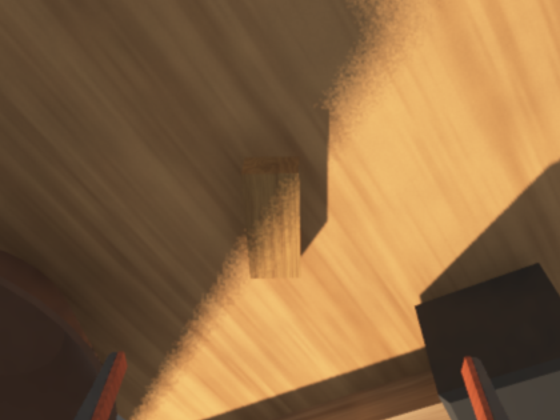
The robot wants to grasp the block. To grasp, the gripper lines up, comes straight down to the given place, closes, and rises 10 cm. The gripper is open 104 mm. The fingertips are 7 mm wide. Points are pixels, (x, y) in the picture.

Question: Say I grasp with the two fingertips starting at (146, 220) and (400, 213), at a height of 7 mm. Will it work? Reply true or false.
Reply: true
